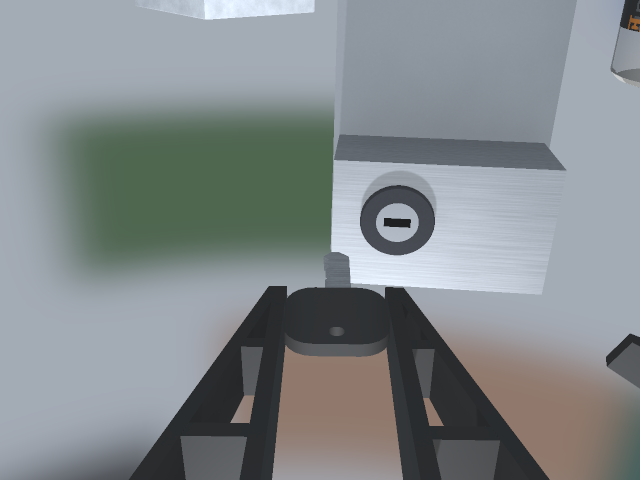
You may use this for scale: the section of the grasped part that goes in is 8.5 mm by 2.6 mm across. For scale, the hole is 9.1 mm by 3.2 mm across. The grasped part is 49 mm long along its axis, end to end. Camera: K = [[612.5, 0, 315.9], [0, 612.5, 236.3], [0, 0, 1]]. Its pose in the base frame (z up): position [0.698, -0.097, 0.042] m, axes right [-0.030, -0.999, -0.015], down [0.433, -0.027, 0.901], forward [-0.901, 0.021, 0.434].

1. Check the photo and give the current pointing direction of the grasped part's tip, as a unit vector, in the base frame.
[-1.00, 0.01, 0.00]
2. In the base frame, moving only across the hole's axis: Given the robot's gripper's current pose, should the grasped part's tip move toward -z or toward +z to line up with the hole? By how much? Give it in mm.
-z, 2 mm
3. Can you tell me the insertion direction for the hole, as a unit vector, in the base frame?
[-1.00, -0.07, 0.00]
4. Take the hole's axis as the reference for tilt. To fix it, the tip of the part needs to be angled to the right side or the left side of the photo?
It needs to be angled to the right side.
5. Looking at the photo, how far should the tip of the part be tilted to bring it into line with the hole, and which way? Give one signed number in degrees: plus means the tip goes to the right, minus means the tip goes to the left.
4°
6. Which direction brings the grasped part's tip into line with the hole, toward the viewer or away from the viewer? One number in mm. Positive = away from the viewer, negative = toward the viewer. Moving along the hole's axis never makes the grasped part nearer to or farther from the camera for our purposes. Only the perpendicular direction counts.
-2
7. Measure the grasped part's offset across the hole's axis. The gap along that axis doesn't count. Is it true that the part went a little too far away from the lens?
Yes
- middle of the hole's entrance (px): [397, 222]
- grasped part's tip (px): [335, 255]
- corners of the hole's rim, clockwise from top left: [384, 217], [411, 219], [410, 227], [383, 226]
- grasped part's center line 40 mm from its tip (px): [336, 328]
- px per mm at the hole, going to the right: 2.9
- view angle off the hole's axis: 24°
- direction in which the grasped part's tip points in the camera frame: [0.02, -0.43, 0.90]
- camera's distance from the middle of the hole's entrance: 21.2 cm
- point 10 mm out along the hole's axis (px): [398, 235]
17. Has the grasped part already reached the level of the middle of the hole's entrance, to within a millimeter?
no
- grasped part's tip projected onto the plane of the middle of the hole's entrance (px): [339, 225]
